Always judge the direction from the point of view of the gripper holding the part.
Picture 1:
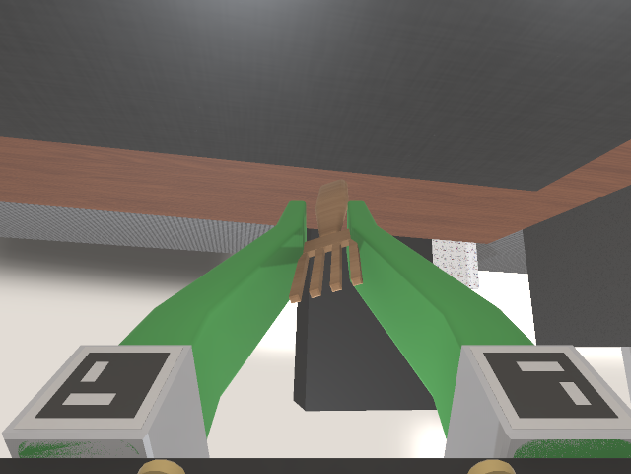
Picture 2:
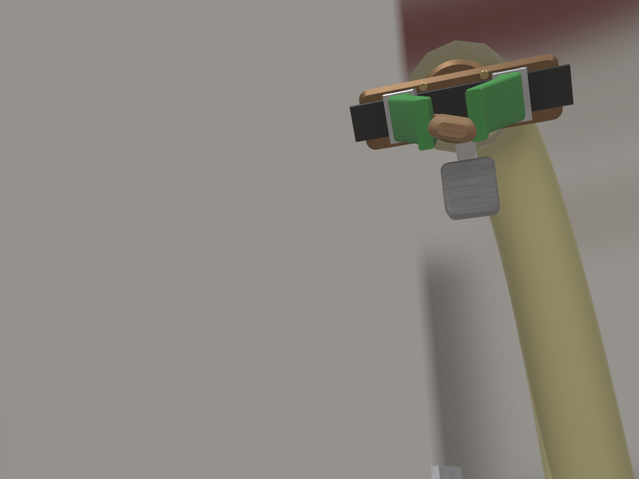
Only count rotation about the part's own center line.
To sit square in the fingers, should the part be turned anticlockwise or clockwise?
clockwise
